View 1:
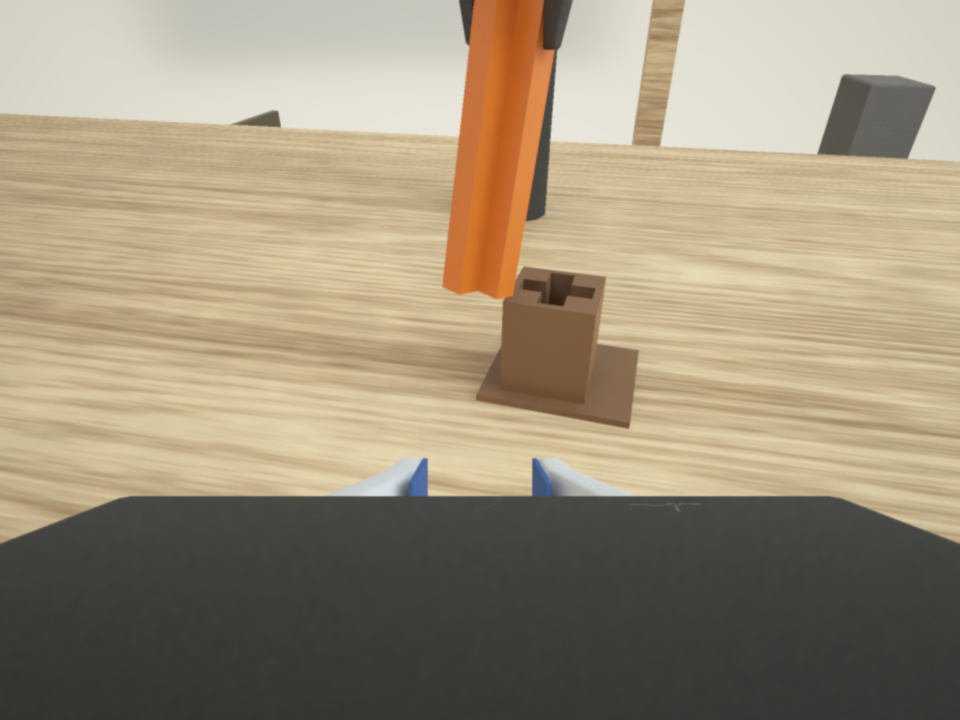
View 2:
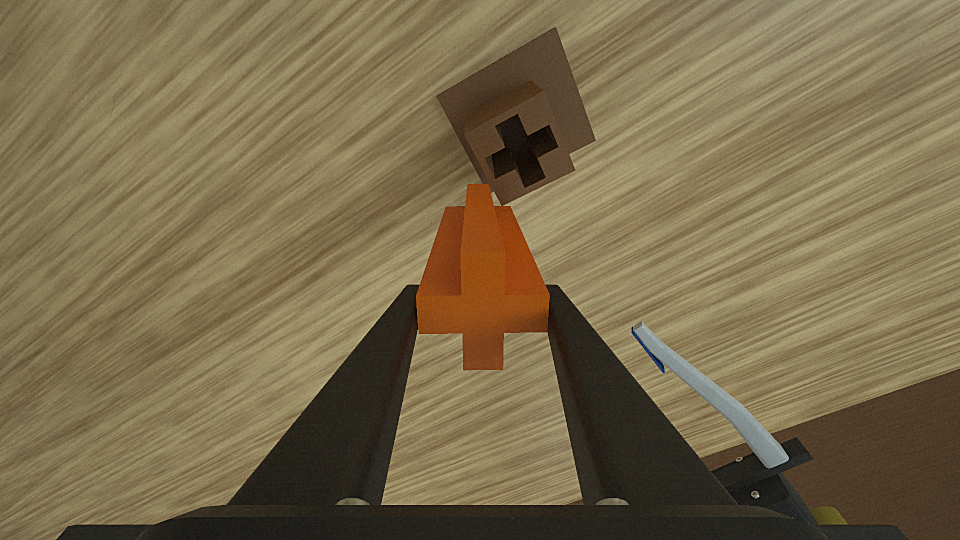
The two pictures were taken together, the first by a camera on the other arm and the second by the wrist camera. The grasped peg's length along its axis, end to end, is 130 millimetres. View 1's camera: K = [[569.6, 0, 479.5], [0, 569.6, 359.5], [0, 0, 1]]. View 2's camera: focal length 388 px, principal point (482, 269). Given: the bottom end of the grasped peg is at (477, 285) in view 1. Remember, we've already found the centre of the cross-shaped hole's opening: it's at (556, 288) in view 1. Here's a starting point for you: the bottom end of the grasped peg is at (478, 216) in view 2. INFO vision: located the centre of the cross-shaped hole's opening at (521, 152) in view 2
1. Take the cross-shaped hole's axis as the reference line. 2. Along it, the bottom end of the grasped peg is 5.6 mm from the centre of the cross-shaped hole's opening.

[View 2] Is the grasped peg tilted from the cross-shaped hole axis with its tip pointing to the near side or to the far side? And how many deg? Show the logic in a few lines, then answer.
Tip at (478, 216)
50 mm back along its center line: (479, 239)
If it were straight, that would be at (479, 256)
The difference has a component of 15.9 px to the near side
At about 1.78 px/mm, that's 15.9 / 1.78 = 8.9 mm
Its tail end leans asin(8.9 / 50) = 10° that way, so its tip points to the far side
Final answer: Far side, 10°
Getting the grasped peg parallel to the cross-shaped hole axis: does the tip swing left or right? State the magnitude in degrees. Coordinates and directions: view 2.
Right, 2°
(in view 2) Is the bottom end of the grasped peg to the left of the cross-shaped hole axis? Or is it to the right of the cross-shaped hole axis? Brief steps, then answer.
Tip at (478, 216), cross-shaped hole at (521, 152)
Gap along the axis ≈ 5.6 mm
Pushed straight in, it lands at (478, 212)
Its miss has a component of 52.5 px left
Scale that way ≈ 1.67 px/mm
Offset = 52.5 / 1.67 = 31.4 mm
Final answer: Left
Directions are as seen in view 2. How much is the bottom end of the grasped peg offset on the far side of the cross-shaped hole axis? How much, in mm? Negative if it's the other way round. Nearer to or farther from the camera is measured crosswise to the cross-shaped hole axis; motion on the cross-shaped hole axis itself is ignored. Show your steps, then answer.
View 2: tip at (478, 216), cross-shaped hole at (521, 152)
View 1: tip at (477, 285), cross-shaped hole at (556, 288)
Let g be the gap along the axis, d the offset away from view 2's camera, and s the offset to the right in view 2
s ≈ -31.5 mm
In view 2 it looks 23.7 mm out along the axis: 0.27 g + 0.93 d + 0.24 s = 23.7
In view 1 it looks -1.6 mm out along the axis: 0.9 g - 0.39 d - 0.18 s = -1.6
Solving: g = 5.8 mm, d = 31.9 mm
Final answer: +31.9
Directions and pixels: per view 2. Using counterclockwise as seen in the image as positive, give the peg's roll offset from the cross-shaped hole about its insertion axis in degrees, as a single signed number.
-27
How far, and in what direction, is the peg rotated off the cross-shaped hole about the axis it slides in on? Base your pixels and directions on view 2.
27 degrees clockwise
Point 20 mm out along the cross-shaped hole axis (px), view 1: (560, 254)
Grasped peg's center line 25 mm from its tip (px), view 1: (483, 239)
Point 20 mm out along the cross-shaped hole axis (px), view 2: (525, 162)
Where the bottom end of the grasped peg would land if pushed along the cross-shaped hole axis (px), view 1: (477, 295)
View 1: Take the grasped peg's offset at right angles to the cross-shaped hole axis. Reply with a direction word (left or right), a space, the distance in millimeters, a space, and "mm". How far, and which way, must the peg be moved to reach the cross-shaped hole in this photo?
right 42.9 mm
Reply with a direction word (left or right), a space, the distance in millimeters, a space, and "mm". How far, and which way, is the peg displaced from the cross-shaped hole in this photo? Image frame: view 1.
left 42.9 mm
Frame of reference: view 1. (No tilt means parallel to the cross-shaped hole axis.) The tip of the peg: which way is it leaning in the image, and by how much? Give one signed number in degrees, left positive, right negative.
7°
